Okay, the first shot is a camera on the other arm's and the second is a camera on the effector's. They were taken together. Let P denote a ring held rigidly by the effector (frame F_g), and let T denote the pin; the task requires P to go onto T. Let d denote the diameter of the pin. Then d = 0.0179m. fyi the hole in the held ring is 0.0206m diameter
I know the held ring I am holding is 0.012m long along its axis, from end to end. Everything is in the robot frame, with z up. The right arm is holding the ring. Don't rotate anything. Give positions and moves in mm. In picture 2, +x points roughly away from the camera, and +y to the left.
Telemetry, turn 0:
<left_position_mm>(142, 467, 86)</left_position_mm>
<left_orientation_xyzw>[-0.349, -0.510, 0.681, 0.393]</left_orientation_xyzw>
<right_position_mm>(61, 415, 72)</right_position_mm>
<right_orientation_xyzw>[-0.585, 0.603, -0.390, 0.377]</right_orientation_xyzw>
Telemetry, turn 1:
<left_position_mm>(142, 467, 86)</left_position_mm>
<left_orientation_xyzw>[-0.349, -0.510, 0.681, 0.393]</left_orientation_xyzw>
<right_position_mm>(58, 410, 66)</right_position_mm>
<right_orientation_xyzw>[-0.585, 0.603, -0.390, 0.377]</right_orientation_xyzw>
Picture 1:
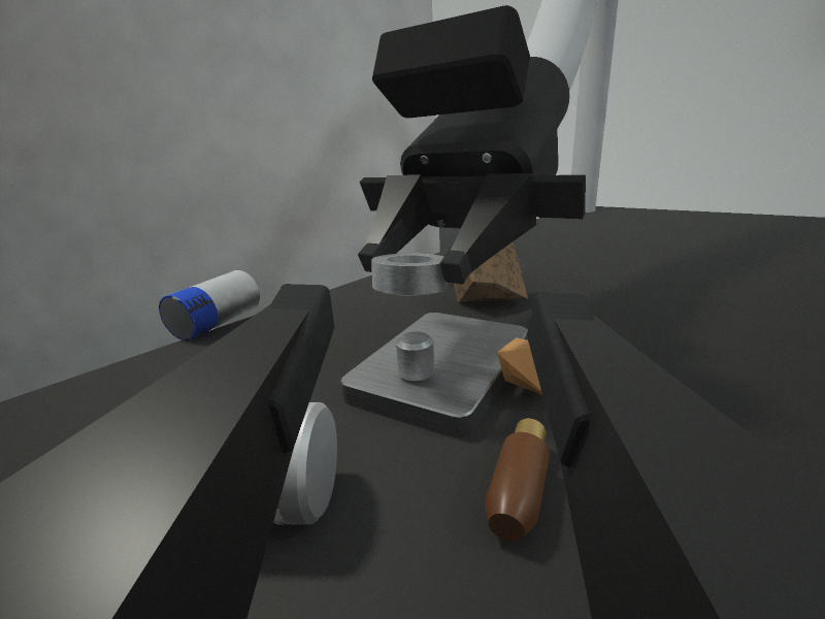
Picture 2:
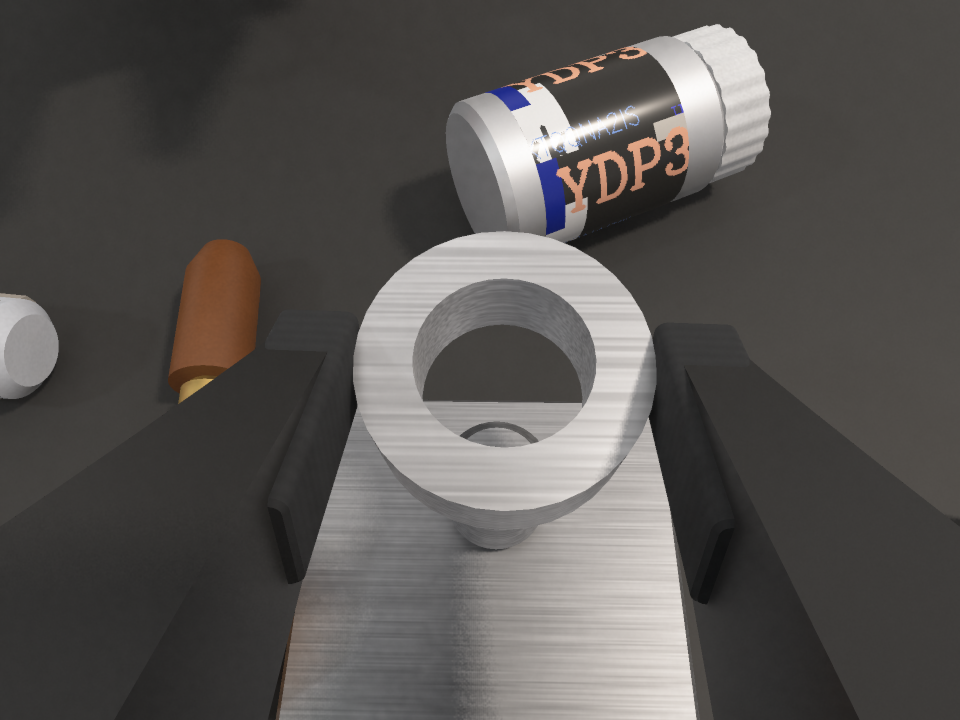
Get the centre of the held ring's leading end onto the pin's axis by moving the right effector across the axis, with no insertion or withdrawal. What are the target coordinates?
(58, 410, 66)
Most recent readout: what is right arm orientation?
[-0.585, 0.603, -0.390, 0.377]
